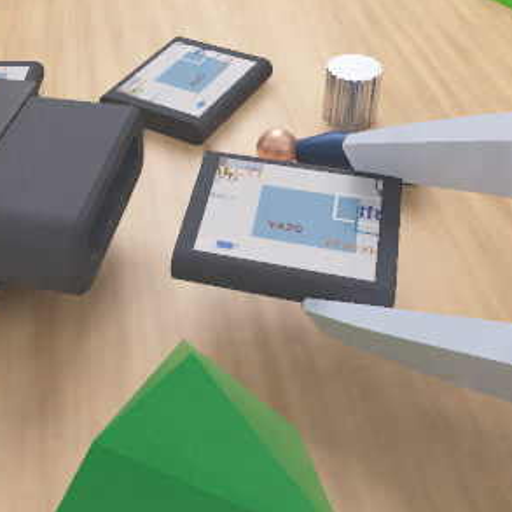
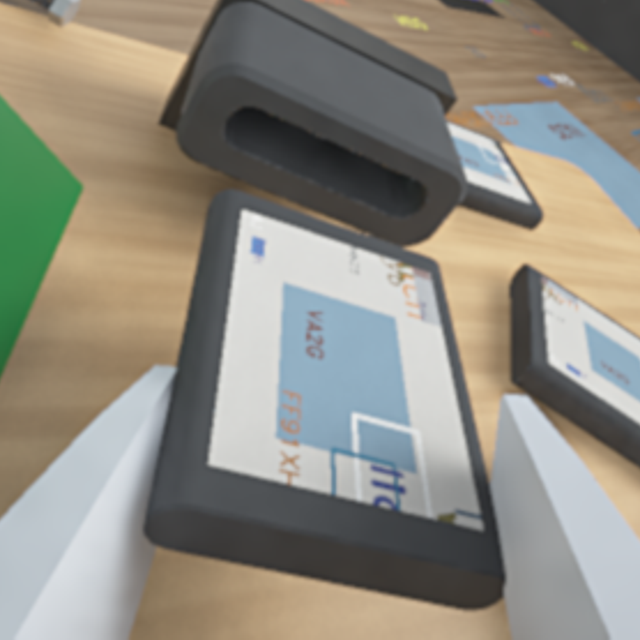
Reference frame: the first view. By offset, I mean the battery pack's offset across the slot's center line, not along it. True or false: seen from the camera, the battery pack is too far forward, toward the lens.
False
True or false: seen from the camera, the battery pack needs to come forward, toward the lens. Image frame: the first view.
True
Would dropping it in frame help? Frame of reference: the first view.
No
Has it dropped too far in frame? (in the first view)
Yes
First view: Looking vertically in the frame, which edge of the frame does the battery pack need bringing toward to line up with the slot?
The top edge
